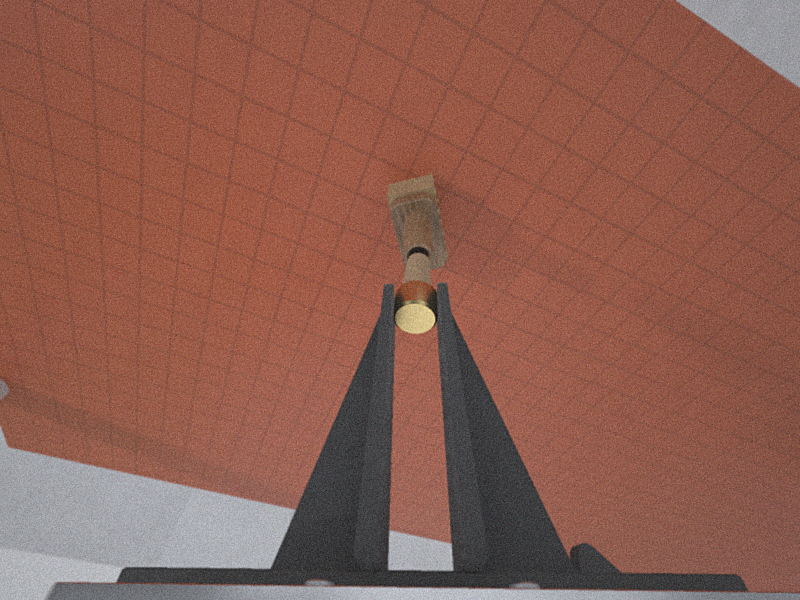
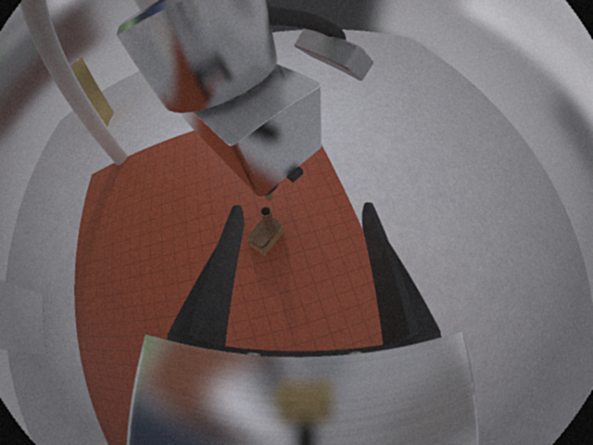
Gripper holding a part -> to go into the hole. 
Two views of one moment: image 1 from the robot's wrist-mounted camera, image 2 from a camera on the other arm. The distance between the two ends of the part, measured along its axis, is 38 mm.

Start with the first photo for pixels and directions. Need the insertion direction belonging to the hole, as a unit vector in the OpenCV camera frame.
[0.02, -0.59, 0.81]

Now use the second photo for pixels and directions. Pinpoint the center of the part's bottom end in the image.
(269, 197)

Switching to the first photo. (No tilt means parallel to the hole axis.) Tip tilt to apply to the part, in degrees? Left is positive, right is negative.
+3°

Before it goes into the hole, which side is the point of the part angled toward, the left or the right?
It's angled toward the right.

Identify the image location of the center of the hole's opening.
(418, 257)

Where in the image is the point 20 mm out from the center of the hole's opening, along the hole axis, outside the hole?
(419, 278)

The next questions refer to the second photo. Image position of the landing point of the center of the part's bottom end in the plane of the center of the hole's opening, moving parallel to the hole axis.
(271, 206)

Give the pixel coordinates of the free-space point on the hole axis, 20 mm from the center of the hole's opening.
(263, 203)

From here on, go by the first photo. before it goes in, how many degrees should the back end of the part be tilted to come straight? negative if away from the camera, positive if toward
+3°

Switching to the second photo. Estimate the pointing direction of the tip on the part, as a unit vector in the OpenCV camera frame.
[0.08, 0.44, 0.89]

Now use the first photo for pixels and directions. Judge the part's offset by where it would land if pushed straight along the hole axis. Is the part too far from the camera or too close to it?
Too close to the camera, by 10.1 mm.

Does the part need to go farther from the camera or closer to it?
Farther from the camera, by 10.1 mm.

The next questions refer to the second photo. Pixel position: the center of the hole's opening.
(265, 211)

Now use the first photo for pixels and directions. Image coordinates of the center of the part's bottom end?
(418, 262)

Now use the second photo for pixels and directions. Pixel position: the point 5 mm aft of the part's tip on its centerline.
(268, 195)

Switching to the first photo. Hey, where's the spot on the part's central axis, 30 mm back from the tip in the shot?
(415, 305)

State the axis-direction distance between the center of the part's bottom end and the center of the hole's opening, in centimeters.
2.30 cm

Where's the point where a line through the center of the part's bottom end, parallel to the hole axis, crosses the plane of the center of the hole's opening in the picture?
(417, 239)
